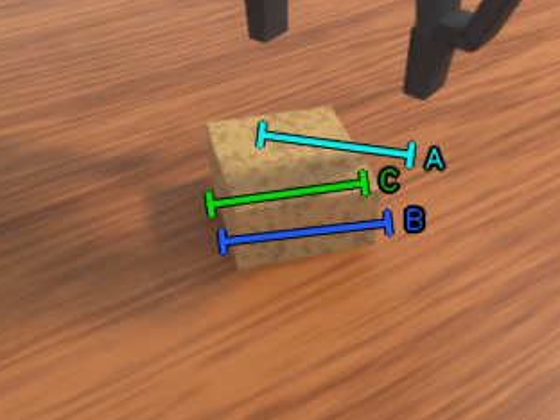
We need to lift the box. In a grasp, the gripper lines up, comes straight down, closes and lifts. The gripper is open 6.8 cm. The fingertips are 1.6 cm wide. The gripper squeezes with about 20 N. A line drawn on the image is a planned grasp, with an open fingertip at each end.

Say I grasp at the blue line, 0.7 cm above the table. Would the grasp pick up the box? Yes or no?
Yes
